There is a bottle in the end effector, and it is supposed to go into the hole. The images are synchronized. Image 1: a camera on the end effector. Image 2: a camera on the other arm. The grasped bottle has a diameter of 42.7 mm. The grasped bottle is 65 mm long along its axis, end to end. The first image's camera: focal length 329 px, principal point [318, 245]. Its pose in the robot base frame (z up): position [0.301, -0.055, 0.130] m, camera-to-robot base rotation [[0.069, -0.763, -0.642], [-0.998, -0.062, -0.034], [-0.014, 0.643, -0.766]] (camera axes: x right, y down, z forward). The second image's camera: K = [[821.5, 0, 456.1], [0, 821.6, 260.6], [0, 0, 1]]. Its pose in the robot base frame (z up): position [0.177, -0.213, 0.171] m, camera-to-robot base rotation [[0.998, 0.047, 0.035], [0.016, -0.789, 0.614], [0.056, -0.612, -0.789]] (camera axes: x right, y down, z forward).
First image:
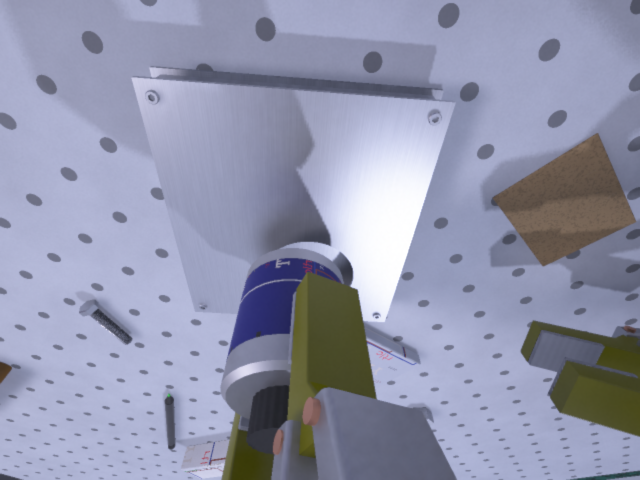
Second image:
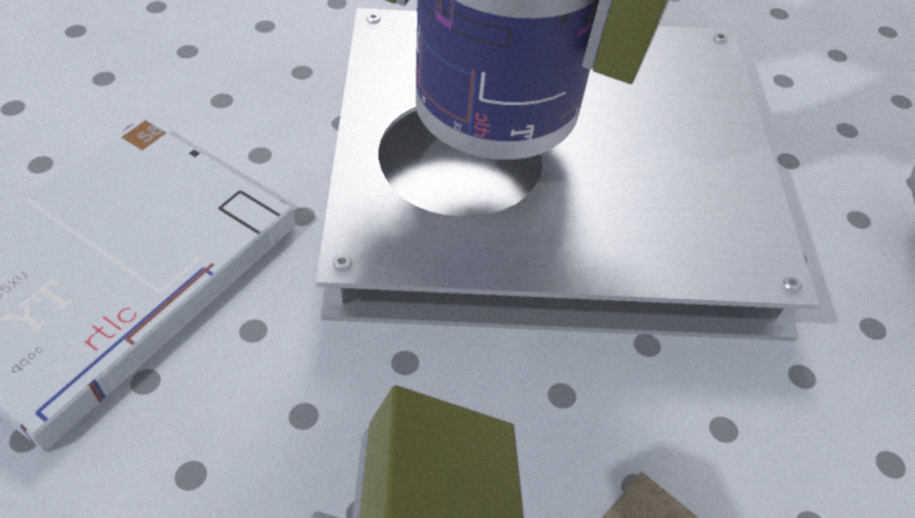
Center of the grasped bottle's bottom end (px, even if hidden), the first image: [295, 281]
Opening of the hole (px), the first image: [308, 276]
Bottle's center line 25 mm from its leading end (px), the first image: [291, 327]
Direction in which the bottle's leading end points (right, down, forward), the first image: [0.00, -0.64, 0.77]
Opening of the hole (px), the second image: [460, 153]
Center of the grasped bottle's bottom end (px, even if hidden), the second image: [496, 105]
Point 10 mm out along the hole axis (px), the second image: [463, 125]
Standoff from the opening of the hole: 12 mm
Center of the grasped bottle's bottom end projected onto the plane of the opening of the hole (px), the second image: [492, 139]
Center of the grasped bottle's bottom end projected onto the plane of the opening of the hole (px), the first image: [296, 262]
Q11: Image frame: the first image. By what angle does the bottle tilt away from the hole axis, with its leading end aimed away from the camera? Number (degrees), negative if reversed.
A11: 0.3
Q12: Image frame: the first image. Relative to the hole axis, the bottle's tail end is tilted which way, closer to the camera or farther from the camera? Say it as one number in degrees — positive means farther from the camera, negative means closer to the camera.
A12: -0.3
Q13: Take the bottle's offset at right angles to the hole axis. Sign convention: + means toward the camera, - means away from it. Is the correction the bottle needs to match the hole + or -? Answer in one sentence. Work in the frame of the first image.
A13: The correction is -.
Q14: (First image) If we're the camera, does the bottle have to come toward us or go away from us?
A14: away from us
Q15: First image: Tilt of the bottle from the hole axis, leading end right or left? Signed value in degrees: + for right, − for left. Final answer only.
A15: -0.7
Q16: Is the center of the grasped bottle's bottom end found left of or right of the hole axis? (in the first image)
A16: Left
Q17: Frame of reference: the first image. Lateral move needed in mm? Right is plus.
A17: 6 mm
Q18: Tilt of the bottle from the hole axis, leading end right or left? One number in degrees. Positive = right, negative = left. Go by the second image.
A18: -0.3
